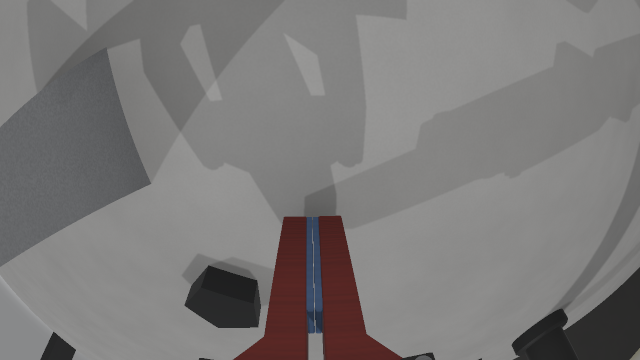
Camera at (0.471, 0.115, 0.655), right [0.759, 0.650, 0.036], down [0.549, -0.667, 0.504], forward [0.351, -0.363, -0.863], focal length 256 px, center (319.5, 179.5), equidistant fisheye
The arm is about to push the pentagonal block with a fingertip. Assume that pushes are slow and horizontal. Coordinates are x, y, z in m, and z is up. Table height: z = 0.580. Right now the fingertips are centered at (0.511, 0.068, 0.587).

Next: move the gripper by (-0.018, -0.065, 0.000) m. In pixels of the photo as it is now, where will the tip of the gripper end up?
(200, 287)

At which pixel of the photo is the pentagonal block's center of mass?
(225, 301)

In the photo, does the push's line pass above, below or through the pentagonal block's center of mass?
Above it

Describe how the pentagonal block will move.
It slides, and turns counterclockwise by about 25° (seen from above).

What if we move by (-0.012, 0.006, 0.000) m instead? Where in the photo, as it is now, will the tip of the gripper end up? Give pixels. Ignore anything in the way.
(295, 204)

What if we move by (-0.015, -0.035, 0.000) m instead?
(230, 262)

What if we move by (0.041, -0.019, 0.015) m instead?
(358, 321)

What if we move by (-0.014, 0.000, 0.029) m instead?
(271, 282)

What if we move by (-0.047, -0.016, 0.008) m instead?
(169, 203)
